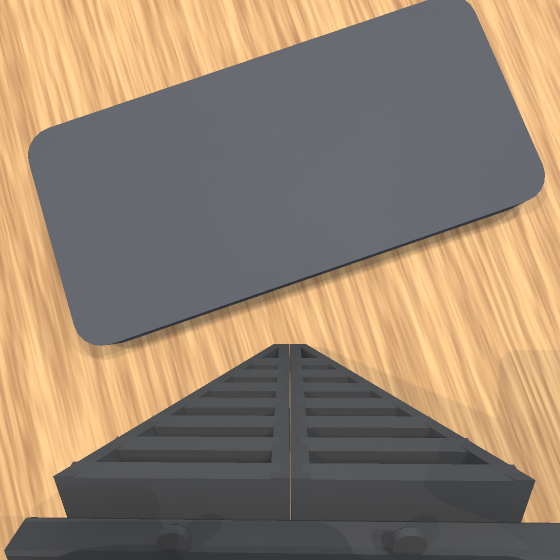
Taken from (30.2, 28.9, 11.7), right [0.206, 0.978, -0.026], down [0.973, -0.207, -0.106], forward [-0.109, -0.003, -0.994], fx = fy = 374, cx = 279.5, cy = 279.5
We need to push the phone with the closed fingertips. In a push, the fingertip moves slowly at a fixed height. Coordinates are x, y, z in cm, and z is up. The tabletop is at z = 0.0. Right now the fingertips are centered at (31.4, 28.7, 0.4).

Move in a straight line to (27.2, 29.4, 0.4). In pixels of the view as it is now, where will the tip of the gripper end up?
(283, 221)

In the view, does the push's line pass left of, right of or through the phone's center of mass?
Through it

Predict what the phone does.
It slides along with almost no turn.

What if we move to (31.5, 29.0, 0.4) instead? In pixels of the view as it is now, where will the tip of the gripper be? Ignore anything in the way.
(302, 363)

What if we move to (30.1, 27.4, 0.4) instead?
(237, 328)
